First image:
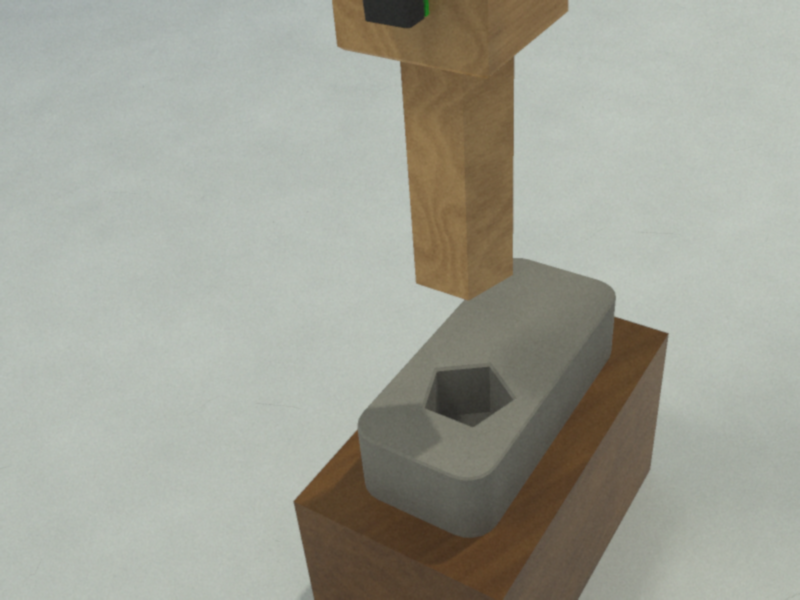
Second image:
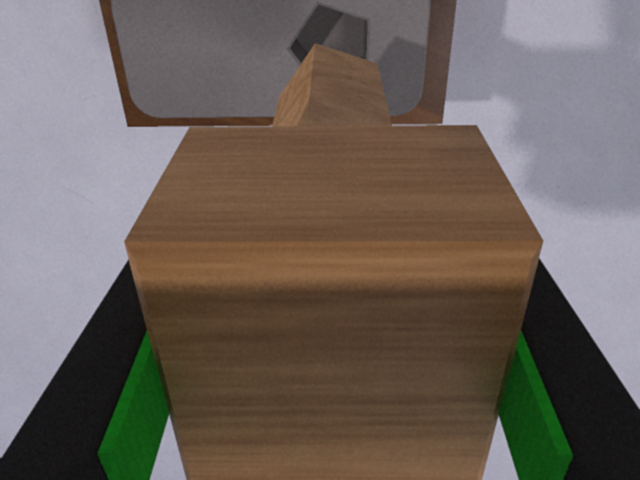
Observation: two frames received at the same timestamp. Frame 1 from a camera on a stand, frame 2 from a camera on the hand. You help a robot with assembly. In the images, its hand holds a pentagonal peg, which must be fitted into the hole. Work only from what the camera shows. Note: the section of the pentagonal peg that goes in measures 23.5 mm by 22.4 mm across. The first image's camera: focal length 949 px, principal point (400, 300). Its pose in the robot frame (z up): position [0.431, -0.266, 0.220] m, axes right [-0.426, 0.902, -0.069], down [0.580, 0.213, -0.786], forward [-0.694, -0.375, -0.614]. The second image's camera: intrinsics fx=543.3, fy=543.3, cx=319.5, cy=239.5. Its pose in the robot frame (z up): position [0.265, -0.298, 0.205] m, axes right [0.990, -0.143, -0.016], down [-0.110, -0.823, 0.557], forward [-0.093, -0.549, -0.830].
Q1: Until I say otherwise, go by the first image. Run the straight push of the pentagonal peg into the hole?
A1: Yes. It's lined up and straight, so slide it straight in.
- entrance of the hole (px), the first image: (467, 392)
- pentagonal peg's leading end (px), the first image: (462, 269)
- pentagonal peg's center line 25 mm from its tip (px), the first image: (459, 181)
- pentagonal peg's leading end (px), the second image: (332, 95)
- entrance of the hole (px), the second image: (332, 48)
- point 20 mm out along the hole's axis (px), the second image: (332, 68)
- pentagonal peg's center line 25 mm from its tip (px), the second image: (332, 138)
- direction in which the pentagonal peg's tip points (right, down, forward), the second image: [0.02, -0.56, 0.83]
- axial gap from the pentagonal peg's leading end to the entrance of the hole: 0.0410 m
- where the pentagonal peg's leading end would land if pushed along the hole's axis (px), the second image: (332, 48)
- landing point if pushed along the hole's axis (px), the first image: (467, 391)
